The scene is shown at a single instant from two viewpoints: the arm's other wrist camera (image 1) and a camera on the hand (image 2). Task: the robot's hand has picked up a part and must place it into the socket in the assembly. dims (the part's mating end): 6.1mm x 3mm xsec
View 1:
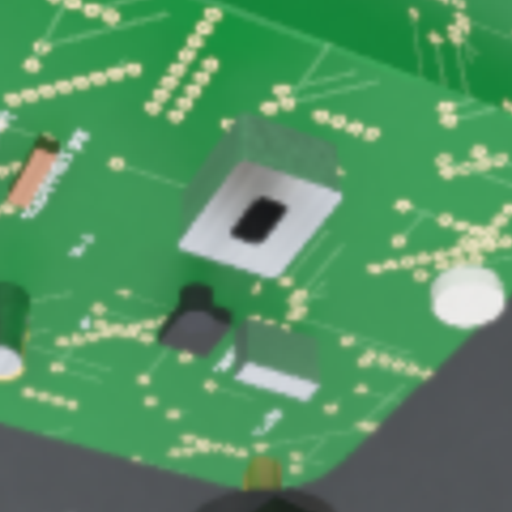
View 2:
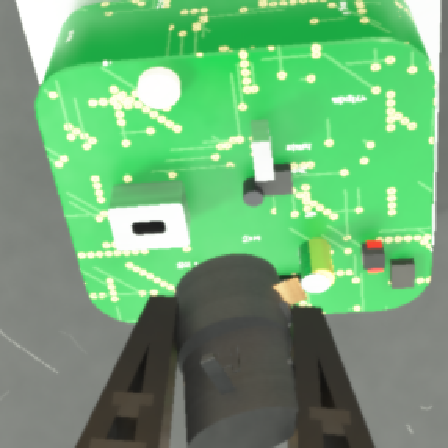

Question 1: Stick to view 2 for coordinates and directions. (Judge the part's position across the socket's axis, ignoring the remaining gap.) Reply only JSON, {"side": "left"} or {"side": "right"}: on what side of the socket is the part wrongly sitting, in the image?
{"side": "right"}
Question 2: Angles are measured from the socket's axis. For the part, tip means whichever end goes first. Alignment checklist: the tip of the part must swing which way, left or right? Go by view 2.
right
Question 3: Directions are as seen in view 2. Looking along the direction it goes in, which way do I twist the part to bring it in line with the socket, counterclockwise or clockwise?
Twist it 17° clockwise.
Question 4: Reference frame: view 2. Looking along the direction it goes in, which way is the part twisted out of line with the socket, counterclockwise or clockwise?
It's twisted 17° counterclockwise out of line.
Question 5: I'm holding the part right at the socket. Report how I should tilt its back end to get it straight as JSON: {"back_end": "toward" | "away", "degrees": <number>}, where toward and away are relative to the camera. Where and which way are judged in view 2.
{"back_end": "away", "degrees": 5}
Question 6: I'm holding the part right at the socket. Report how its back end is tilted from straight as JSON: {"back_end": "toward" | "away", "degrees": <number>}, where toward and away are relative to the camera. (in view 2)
{"back_end": "toward", "degrees": 5}
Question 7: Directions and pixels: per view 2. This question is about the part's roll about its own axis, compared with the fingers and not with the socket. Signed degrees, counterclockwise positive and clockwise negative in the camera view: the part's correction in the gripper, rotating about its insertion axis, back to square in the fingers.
-26°
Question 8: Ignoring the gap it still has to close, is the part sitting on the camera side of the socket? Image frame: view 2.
Yes
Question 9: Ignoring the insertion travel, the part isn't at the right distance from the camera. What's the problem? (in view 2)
It's too close to the camera.
